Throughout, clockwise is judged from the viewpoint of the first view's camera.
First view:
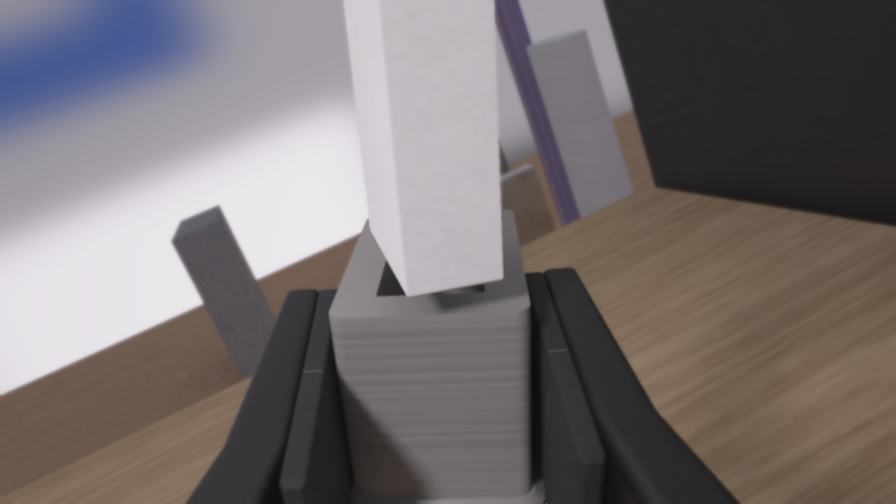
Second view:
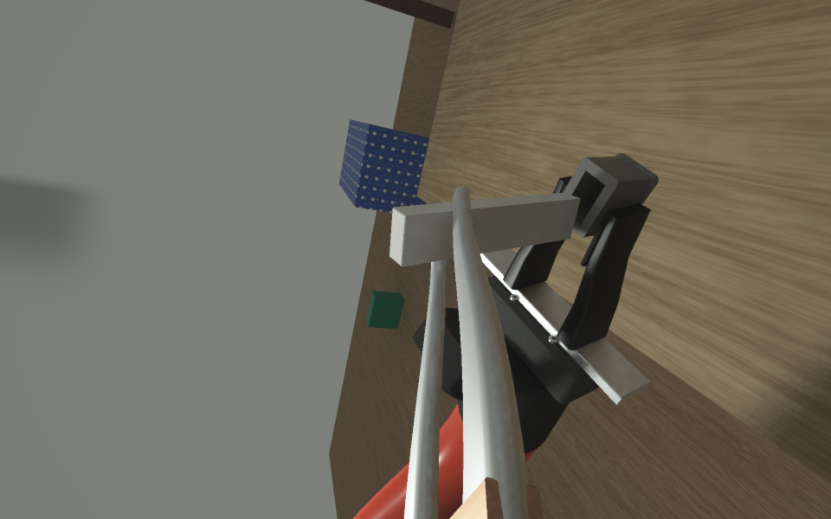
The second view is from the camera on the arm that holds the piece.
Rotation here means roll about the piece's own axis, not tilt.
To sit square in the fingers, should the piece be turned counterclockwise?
no
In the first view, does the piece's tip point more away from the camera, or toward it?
away
